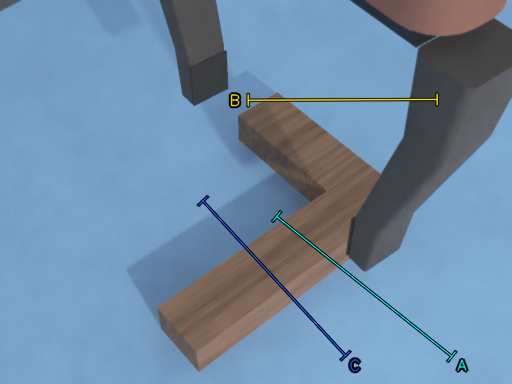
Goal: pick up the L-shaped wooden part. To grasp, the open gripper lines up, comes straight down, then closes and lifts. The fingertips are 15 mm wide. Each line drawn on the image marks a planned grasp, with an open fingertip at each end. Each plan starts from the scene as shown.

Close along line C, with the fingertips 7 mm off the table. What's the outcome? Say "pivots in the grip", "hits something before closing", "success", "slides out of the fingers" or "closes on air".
success

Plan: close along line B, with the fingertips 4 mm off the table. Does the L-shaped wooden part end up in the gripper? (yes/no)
no

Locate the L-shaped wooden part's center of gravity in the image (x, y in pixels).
(293, 219)
